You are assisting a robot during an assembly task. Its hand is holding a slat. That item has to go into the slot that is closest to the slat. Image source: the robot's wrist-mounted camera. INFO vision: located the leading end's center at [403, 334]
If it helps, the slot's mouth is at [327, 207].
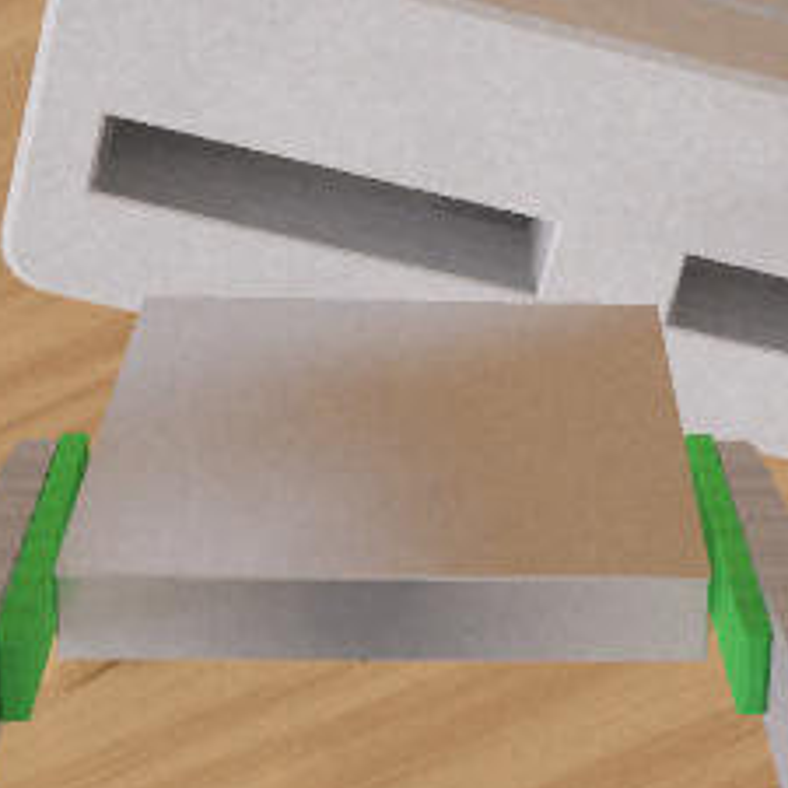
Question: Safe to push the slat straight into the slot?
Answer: Not yet. Roll the slat 13° clockwise, as seen from its back end. Shift the slat 6 mm to the left. Then guide it straight in.
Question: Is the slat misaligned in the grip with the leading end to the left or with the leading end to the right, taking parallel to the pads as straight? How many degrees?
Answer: Right, 1°
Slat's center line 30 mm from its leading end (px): [390, 543]
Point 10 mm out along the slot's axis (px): [322, 251]
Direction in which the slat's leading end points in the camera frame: [-0.08, -0.39, 0.92]
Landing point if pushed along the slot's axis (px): [404, 214]
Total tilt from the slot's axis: 2°
